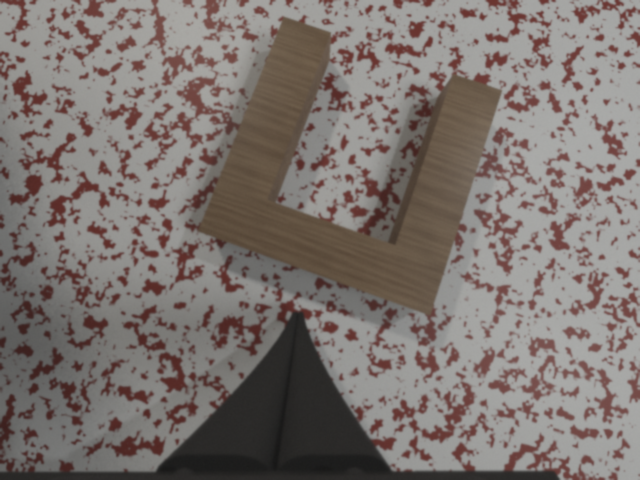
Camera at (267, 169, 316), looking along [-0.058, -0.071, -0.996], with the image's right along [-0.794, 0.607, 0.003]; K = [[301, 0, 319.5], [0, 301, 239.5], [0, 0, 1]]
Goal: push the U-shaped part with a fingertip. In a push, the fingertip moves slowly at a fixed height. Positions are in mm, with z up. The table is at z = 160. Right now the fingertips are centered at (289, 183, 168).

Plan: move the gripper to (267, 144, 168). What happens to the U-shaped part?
It slides, and turns clockwise by about 10° (seen from above).

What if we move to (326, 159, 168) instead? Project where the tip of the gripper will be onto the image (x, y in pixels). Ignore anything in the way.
(208, 327)

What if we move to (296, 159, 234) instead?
(207, 306)

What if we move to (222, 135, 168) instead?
(347, 159)

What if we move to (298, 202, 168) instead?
(309, 363)

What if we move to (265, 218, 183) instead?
(390, 357)
